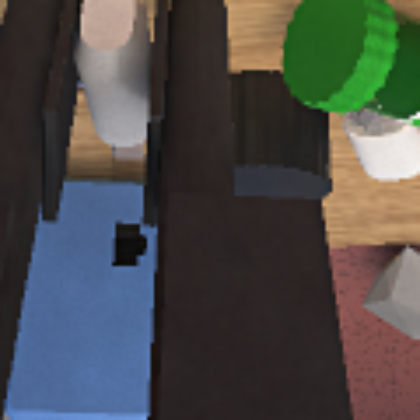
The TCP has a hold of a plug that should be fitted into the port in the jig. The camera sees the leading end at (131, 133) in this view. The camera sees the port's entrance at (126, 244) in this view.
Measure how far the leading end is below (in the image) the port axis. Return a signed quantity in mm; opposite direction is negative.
0.0
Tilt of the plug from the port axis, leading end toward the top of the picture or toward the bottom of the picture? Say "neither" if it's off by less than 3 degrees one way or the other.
neither
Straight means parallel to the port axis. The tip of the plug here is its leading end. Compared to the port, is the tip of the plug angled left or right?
Right.
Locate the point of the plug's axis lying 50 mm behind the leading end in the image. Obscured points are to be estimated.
(109, 25)
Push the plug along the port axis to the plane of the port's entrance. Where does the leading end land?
(130, 244)
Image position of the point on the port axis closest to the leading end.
(126, 133)
